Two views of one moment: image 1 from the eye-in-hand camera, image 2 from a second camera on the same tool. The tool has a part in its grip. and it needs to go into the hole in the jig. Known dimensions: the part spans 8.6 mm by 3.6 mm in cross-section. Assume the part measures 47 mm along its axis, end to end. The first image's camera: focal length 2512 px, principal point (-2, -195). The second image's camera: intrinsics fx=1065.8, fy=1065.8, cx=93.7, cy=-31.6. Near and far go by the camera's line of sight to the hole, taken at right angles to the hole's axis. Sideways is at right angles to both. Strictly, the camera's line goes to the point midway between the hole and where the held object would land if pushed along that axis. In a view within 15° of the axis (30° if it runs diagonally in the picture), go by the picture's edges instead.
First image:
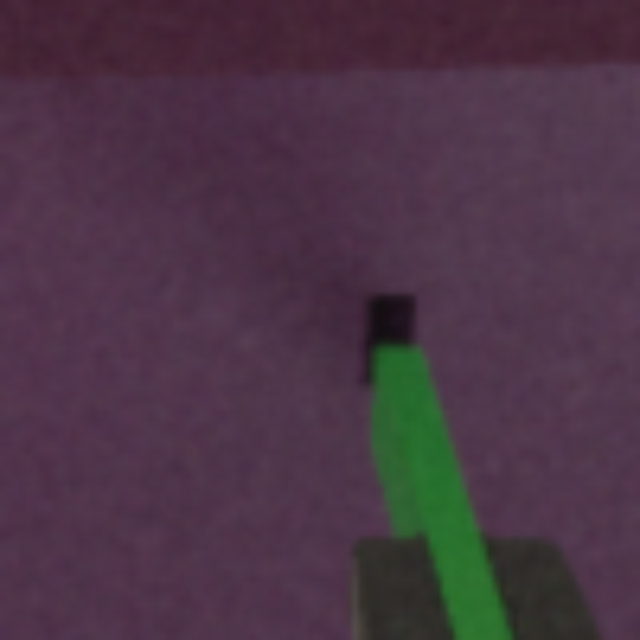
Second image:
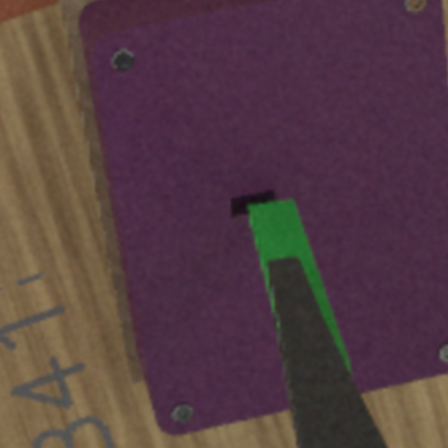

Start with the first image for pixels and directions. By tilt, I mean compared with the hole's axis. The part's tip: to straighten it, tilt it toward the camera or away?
Toward, by 8.2°.

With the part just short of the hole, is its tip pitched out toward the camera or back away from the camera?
Back away from the camera

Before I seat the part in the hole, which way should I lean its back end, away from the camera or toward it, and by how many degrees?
Away from the camera, by 8.2 degrees.

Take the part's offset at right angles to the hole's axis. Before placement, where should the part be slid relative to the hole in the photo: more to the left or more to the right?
It should be slid more to the right.

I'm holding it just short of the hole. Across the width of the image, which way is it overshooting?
To the left.

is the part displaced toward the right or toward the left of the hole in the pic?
toward the left

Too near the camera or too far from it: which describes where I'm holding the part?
Too far from it.

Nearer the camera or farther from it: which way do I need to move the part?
Nearer the camera.

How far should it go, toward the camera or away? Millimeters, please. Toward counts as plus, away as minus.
+2 mm
